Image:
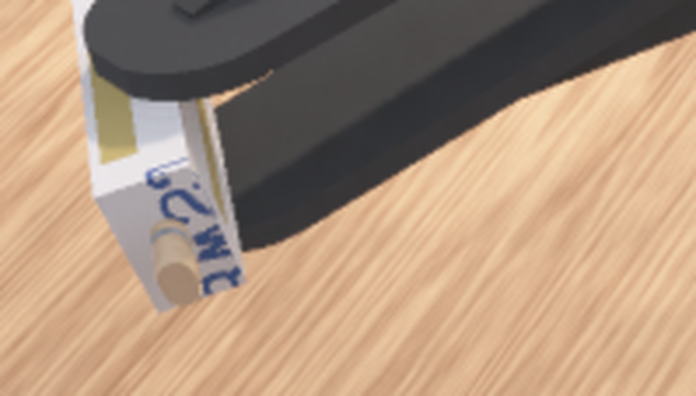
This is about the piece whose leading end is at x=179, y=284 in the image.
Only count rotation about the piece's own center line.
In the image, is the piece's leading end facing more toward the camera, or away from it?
Toward
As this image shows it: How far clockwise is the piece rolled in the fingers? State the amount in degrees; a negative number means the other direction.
-7
